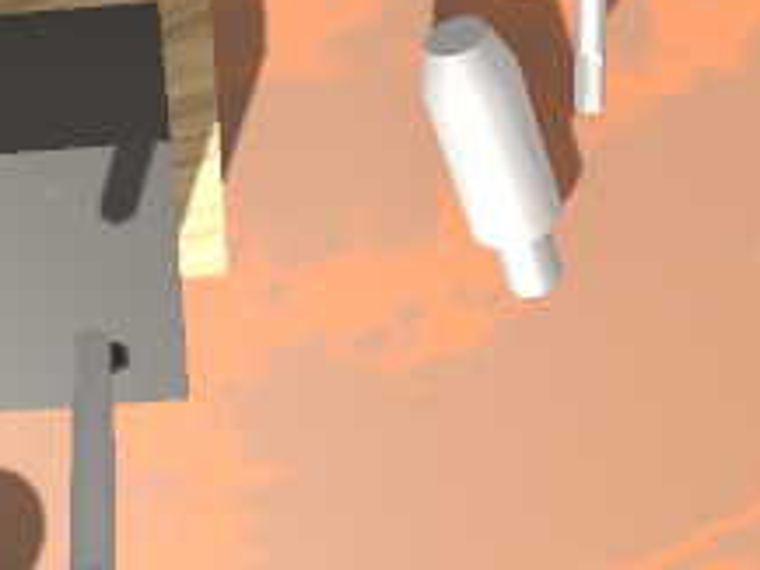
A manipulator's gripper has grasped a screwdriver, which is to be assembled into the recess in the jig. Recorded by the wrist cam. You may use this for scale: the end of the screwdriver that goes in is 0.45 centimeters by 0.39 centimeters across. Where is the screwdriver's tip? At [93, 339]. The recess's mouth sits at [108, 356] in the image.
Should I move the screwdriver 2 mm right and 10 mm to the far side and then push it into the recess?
Not yet. Roll the screwdriver 5° counterclockwise, as seen from its tail end. Then make that move, and guide it straight in.
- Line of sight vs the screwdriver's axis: 41°
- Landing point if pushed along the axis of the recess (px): [93, 295]
